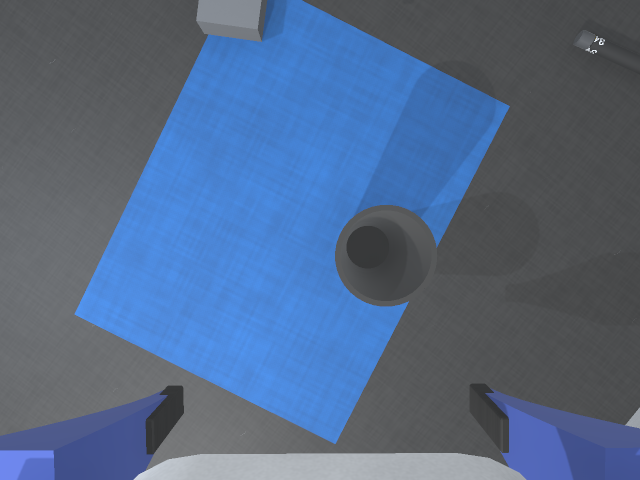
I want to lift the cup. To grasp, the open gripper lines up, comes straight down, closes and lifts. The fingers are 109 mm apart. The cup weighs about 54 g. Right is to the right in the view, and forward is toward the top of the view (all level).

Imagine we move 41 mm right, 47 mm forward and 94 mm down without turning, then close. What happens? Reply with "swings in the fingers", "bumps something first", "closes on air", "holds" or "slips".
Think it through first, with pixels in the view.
Open fingertips: [303, 256] and [477, 254]
Their height above the table: 95 mm
Way in: clear.
The fingers overlap it by 3 mm from their tips.
Width at the pads: 62 mm
Once gripped, the pads press on it head-on.
Weight: about 54 g
Center of mass: [374, 250], 7 mm horizontally from the middle of where it's gripped
The pads can hold that.
Answer: holds
